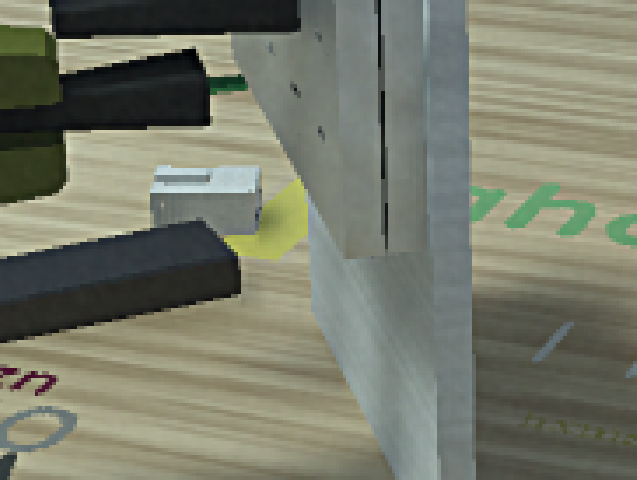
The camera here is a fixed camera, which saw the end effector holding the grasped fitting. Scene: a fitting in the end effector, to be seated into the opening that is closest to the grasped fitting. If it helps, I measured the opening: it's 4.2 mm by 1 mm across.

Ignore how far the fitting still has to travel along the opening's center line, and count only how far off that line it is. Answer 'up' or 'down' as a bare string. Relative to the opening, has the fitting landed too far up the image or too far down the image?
up
